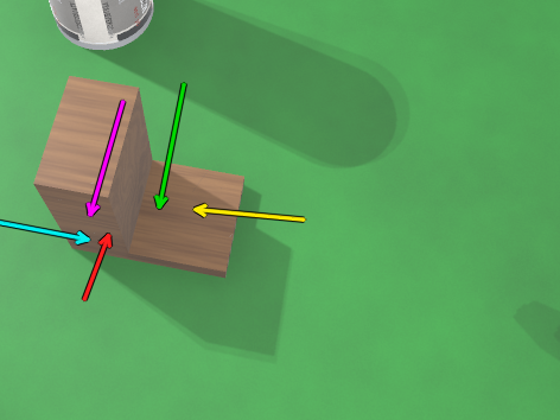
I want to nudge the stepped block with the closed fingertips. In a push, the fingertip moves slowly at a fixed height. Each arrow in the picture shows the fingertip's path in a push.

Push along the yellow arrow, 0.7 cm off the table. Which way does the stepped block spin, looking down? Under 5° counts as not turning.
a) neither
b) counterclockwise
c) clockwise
a
